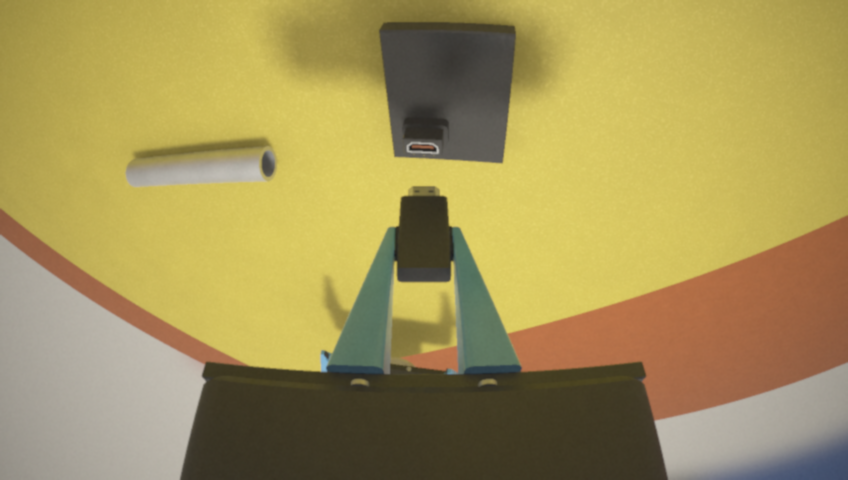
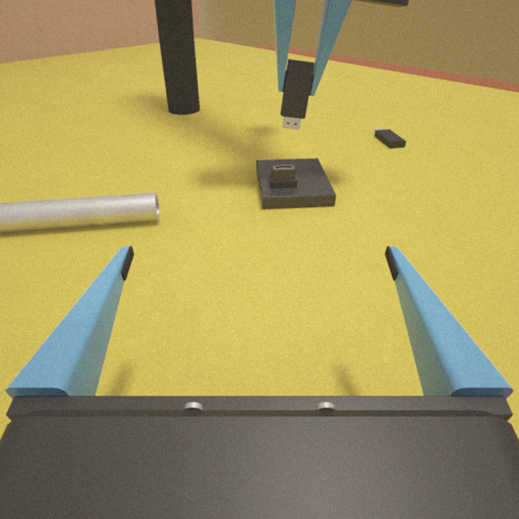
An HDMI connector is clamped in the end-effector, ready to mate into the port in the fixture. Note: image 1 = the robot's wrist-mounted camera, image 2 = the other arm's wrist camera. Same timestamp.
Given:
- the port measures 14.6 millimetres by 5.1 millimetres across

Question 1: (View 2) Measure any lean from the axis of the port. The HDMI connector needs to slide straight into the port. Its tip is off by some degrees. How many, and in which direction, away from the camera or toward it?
8 degrees, toward the camera.

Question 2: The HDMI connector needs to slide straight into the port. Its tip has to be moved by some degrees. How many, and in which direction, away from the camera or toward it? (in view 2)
8 degrees, away from the camera.

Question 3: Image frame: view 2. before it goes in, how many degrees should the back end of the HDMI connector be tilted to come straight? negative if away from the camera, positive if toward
+8°

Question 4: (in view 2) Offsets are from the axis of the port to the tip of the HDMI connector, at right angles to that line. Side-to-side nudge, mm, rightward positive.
-4.8 mm

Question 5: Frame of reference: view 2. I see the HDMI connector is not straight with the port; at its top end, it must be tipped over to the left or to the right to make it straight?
It must be tipped to the left.

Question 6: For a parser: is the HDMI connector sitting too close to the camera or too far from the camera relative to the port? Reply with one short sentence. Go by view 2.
It is too far from the camera.

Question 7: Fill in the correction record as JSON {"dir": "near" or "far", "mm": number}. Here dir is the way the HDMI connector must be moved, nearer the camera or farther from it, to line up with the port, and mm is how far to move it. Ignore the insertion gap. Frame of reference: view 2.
{"dir": "near", "mm": 2.9}

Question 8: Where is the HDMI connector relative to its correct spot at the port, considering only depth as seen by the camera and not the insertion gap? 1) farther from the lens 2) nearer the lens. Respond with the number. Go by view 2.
1
